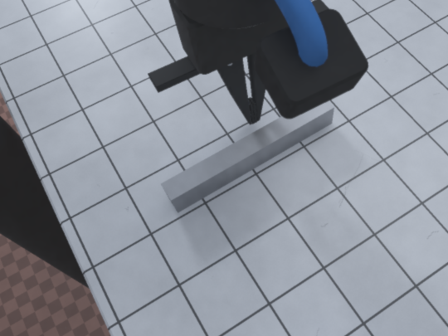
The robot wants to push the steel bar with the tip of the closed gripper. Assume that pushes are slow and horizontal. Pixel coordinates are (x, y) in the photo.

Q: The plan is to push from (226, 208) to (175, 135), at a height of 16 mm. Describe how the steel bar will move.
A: It slides, and turns clockwise by about 35° (seen from above).
